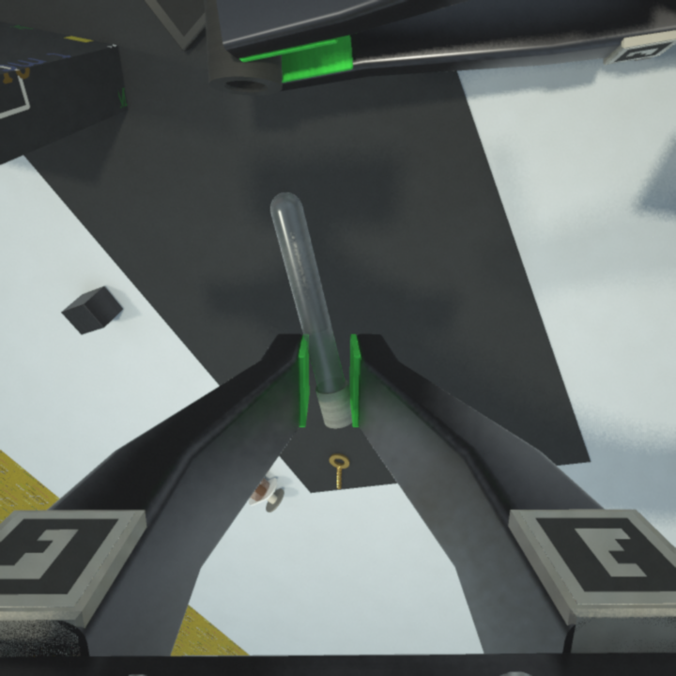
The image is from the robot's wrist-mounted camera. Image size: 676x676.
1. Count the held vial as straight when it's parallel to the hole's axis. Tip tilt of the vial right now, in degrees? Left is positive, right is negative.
+14°
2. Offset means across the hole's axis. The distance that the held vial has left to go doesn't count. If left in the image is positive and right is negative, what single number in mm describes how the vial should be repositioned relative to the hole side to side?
+10 mm
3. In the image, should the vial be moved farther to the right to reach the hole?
No
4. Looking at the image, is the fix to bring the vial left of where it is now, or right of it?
The fix is to bring it left.
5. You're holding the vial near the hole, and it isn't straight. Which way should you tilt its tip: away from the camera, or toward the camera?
away
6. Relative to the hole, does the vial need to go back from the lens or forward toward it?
Back from the lens, 7 mm.
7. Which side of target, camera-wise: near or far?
Near.
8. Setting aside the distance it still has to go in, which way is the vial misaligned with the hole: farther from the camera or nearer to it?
Nearer
